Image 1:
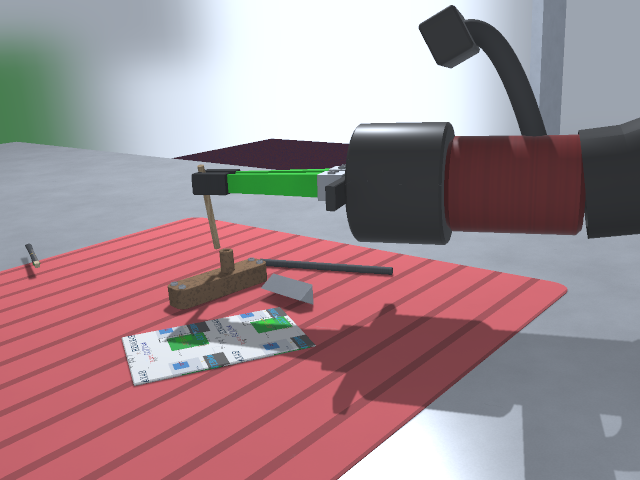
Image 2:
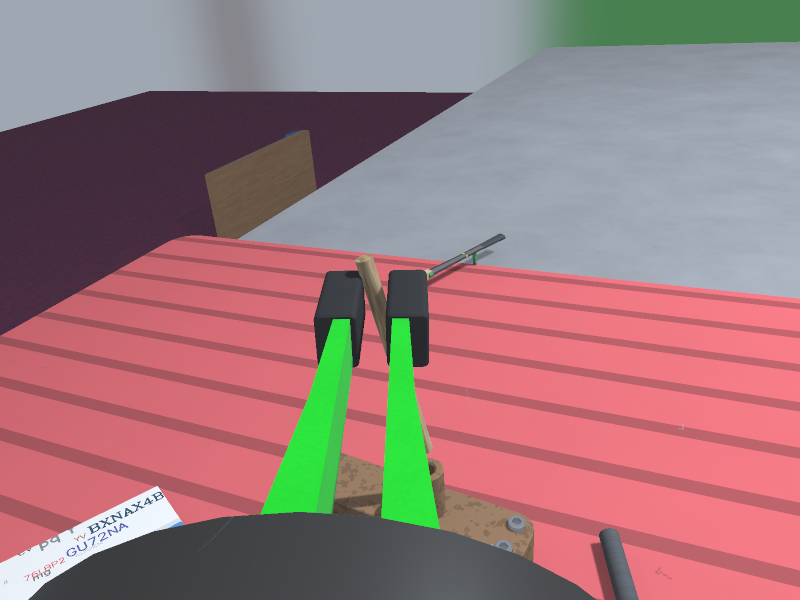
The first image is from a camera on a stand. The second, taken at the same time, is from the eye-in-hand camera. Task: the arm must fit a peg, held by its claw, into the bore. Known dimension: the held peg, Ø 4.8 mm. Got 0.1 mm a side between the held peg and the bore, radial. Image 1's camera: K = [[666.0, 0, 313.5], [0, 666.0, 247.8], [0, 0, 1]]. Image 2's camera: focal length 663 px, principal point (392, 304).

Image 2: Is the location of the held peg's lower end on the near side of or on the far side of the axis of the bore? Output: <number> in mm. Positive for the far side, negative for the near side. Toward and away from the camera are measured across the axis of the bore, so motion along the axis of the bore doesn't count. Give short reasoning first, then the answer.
Image 2: leading end at (425, 448), bore at (426, 468)
Image 1: leading end at (217, 247), bore at (225, 250)
Let g be the gap along the axis, d the offset away from image 2's camera, and s the offset to the right in image 2
s ≈ 0.1 mm
In image 2 it looks 5.8 mm out along the axis: 0.75 g + 0.66 d = 5.8
In image 1 it looks -6.2 mm across the axis (right is positive): -0.9 d + 0.43 s = -6.2
Solving: g = 1.6 mm, d = 6.9 mm
Answer: +6.9

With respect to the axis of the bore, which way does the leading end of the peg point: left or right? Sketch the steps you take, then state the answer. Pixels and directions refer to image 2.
Leading end at (425, 448)
50 mm back along its center line: (380, 309)
If it were straight, that would be at (415, 304)
The difference has a component of 35.8 px left
At about 3.68 px/mm, that's 35.8 / 3.68 = 9.7 mm
Its top leans asin(9.7 / 50) = 11° that way, so its leading end points right
Answer: right
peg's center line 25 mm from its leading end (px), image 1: (211, 217)
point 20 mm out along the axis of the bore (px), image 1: (223, 224)
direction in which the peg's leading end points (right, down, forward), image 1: [0.11, 0.88, 0.46]
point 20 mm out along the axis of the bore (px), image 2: (422, 414)
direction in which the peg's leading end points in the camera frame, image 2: [0.27, 0.85, 0.45]
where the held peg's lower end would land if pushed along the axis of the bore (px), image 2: (425, 452)
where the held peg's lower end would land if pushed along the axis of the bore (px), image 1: (217, 249)

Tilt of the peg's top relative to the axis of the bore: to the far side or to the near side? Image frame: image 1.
near side

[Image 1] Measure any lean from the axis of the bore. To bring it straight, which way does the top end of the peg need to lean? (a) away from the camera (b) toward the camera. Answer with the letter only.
a
